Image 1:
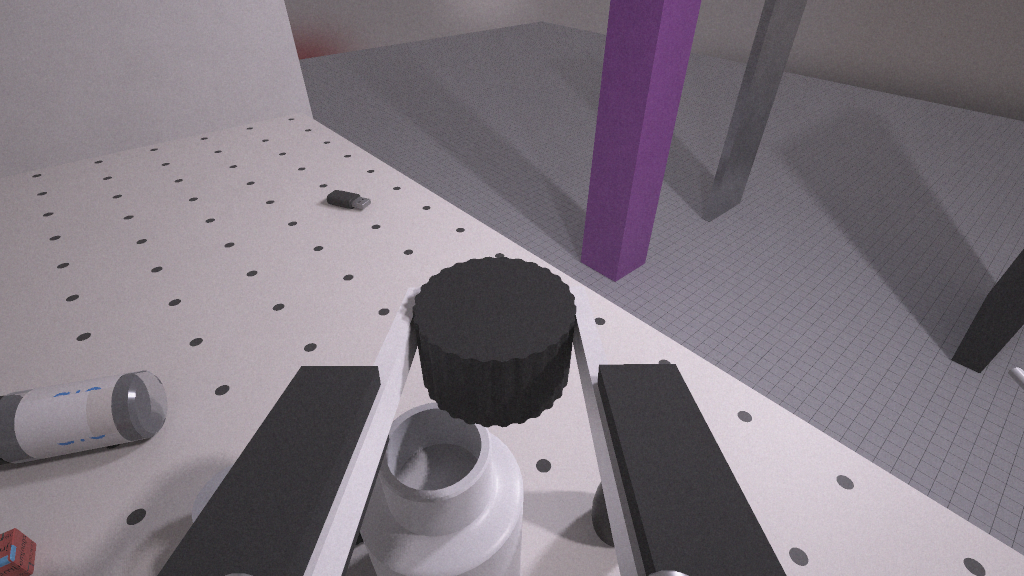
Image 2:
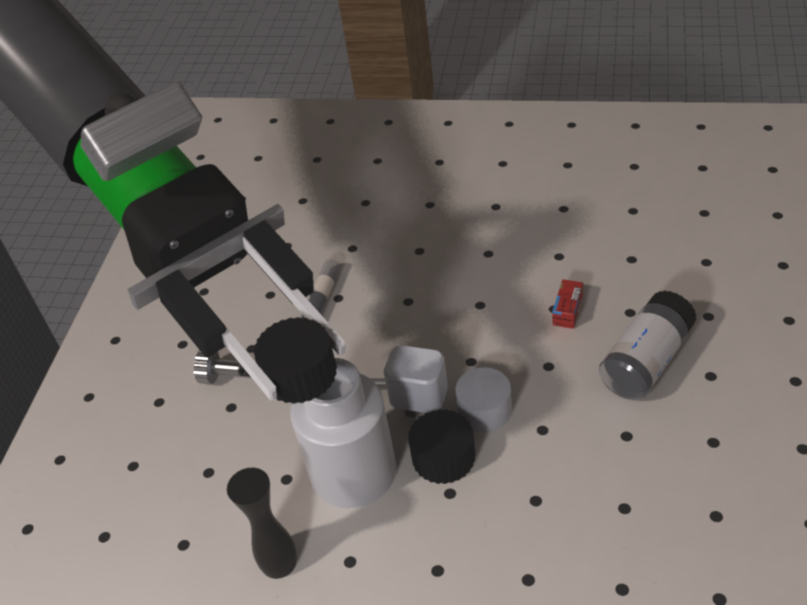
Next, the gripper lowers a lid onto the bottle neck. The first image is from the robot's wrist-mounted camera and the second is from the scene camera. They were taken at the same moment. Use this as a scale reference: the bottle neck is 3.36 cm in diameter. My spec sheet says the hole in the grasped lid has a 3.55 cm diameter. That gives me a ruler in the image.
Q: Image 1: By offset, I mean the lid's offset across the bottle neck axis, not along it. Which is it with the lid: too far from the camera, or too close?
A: Too far from the camera, 3.5 mm.

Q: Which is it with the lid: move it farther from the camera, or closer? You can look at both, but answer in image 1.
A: Move it closer to the camera, 3.5 mm.

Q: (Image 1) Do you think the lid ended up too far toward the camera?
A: No

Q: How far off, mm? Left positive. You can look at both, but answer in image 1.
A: -19.1 mm

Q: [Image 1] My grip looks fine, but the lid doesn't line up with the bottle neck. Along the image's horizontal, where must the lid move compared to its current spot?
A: To the left of it.
